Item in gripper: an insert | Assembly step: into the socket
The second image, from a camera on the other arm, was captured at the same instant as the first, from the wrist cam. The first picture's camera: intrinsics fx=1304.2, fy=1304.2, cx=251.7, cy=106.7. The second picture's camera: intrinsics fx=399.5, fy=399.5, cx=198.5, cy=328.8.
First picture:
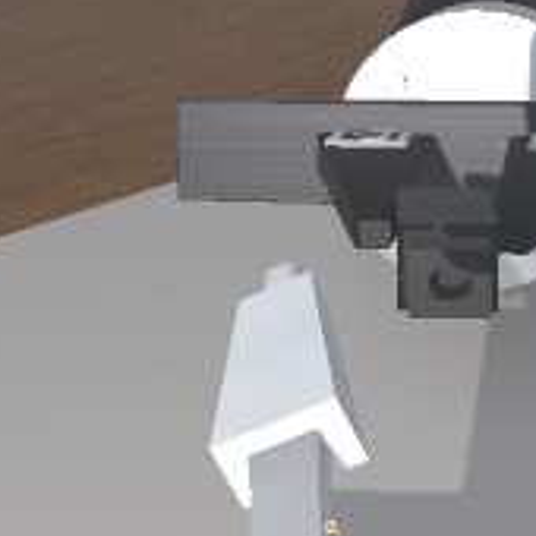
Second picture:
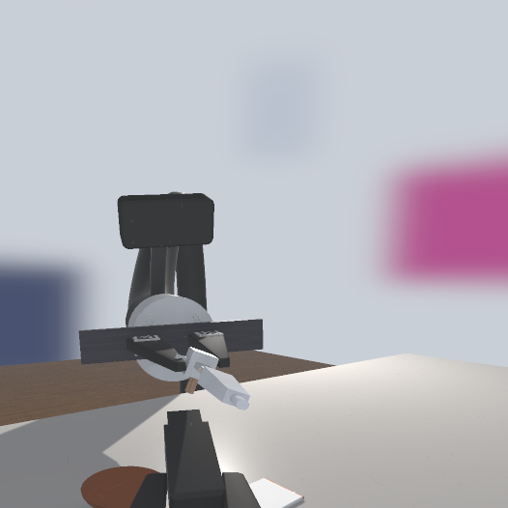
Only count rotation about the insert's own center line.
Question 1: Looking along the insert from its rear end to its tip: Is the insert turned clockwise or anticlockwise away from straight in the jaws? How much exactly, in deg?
24° anticlockwise

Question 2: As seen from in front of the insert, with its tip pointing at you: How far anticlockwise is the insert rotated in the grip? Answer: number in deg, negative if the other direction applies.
-24

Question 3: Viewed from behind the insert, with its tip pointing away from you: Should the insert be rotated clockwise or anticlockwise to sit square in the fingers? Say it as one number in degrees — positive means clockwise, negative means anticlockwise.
+24
